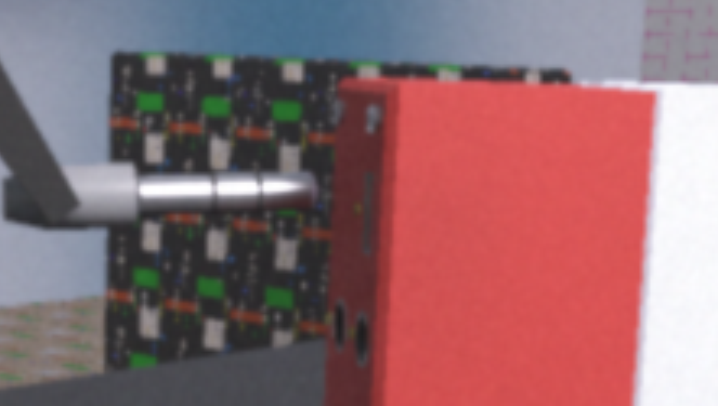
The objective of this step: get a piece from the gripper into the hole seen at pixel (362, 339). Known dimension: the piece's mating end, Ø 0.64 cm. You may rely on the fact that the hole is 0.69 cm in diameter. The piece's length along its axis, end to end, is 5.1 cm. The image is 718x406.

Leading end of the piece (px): [313, 191]
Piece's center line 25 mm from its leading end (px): [163, 195]
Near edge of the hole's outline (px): [367, 340]
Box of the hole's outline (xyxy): [356, 316, 367, 361]
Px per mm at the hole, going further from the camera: 1.7
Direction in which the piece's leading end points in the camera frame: [0.98, -0.04, 0.19]
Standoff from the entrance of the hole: 2.2 mm
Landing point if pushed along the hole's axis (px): [326, 191]
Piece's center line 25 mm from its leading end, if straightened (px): [162, 188]
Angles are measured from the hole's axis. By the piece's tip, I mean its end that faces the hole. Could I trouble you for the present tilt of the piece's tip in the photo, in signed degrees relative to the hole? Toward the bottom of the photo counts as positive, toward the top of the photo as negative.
-3°
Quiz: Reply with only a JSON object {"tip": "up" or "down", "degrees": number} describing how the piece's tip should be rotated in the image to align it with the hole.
{"tip": "down", "degrees": 3}
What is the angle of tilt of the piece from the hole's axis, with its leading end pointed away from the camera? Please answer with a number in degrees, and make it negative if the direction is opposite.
0
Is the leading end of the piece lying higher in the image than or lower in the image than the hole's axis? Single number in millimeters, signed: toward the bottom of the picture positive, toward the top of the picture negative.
-23.2
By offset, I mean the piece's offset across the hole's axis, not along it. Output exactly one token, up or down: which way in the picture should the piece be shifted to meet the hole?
down
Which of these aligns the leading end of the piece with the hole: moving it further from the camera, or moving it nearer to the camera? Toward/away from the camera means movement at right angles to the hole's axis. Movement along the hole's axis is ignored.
Nearer
